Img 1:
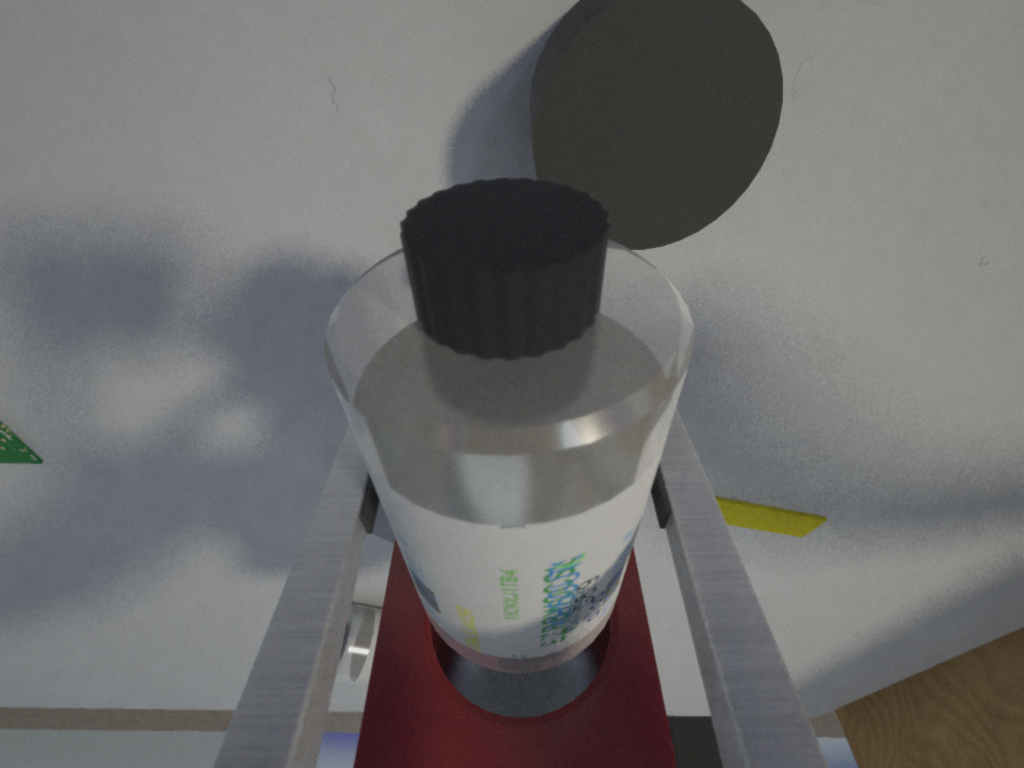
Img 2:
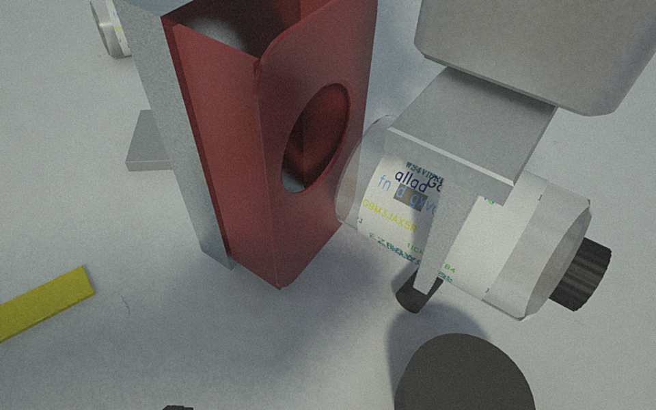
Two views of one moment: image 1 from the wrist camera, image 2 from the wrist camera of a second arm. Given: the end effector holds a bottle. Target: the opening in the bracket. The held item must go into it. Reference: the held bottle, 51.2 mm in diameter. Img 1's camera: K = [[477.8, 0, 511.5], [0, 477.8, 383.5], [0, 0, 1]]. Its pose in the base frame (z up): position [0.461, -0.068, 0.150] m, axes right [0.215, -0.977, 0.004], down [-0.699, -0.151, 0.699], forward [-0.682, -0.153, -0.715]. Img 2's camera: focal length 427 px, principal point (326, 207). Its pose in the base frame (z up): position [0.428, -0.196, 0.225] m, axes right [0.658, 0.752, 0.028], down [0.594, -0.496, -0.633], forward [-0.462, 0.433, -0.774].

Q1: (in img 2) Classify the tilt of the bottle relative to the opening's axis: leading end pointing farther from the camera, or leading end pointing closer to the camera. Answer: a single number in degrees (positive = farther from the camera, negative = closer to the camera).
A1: 0
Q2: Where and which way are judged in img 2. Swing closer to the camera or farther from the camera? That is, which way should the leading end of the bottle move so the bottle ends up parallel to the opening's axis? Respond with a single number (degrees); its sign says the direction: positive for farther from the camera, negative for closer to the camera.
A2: 0
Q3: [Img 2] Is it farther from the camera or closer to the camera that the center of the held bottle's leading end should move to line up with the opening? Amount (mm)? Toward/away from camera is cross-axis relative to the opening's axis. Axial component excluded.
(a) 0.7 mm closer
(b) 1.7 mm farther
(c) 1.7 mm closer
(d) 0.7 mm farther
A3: c
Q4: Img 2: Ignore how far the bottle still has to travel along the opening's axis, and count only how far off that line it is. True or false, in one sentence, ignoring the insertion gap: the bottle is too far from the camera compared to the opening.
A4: True, it is too far from the camera.
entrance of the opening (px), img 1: (520, 608)
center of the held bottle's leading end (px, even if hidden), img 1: (518, 564)
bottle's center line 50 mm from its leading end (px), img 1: (513, 444)
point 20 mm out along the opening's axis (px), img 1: (518, 579)
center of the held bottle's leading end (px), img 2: (364, 167)
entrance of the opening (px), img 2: (320, 141)
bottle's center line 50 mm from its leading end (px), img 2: (473, 221)
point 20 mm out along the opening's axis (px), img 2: (358, 160)
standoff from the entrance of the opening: 23.7 mm
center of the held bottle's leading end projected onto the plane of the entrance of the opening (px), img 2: (320, 145)
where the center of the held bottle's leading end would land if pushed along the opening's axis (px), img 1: (520, 600)
